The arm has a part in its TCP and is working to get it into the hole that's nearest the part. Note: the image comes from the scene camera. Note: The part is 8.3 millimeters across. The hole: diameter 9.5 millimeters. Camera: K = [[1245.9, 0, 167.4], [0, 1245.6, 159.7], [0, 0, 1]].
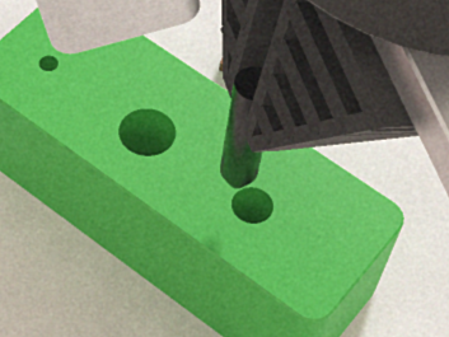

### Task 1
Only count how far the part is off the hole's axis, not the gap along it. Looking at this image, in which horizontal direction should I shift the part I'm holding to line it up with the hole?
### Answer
To the right.
